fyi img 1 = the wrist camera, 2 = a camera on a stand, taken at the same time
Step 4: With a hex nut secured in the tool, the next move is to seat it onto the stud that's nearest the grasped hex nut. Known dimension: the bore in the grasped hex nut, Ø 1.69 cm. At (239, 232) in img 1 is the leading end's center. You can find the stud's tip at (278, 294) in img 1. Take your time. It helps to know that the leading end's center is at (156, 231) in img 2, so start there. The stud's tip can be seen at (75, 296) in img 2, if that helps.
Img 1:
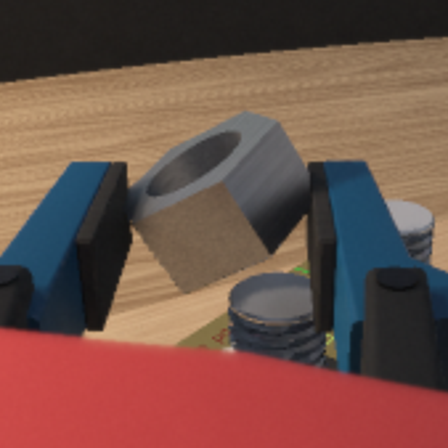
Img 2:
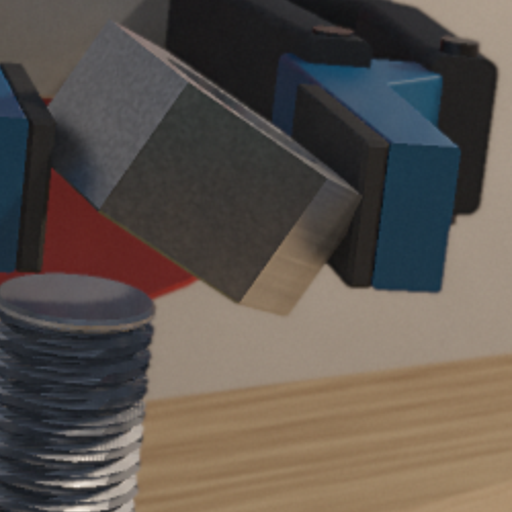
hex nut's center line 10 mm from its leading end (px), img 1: (205, 181)
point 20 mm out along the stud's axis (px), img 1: (278, 174)
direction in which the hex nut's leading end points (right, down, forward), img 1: [0.49, 0.80, 0.35]
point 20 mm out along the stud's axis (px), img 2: (96, 89)
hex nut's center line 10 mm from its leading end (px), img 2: (219, 142)
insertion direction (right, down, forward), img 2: [-0.12, 0.97, 0.22]
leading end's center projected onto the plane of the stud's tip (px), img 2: (147, 315)
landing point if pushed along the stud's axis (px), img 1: (239, 278)
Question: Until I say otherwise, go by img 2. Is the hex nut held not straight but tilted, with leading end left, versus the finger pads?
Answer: yes
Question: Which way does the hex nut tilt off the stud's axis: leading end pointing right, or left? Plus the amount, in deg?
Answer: left, 29°
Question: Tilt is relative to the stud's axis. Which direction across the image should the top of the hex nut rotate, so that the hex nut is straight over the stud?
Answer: Left
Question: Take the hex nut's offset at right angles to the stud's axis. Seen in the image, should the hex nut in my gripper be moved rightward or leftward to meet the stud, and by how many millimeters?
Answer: Leftward, 6.9 mm
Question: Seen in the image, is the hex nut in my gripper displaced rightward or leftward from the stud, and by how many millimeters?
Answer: Rightward, 6.9 mm
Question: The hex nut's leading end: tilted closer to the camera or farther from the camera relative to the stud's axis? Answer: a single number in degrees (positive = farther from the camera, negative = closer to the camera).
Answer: -7
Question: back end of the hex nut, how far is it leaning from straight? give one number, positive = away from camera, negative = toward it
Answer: +7°
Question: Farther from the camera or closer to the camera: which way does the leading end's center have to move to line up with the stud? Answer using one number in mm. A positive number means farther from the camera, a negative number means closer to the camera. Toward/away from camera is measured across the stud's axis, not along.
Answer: 3.9
